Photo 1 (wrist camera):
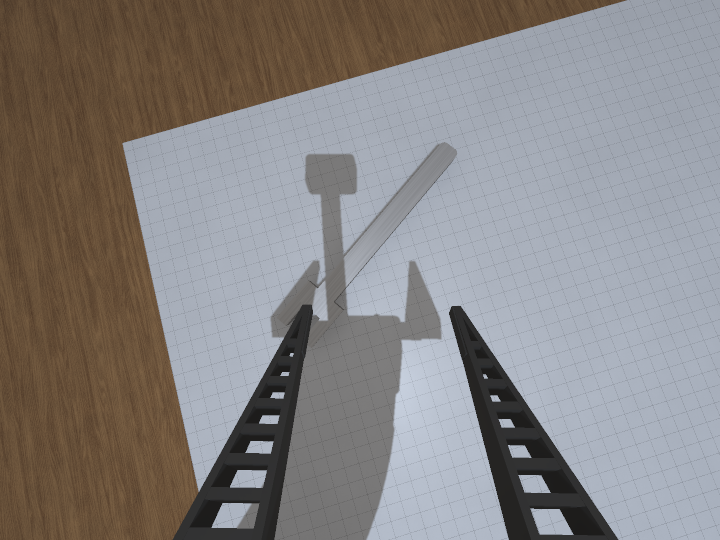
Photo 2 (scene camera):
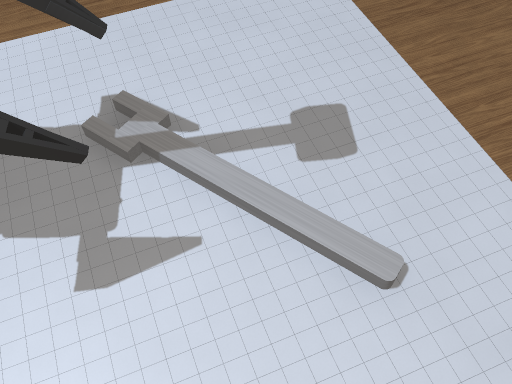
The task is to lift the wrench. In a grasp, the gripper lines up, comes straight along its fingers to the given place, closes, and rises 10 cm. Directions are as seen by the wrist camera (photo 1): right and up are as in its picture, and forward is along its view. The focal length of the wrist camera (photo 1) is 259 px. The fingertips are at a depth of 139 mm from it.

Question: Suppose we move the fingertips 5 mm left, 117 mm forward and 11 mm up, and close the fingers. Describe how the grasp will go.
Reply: A finger hits the wrench on the way in.

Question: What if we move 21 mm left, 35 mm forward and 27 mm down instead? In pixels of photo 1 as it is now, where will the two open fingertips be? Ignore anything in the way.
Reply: (290, 340) and (400, 341)
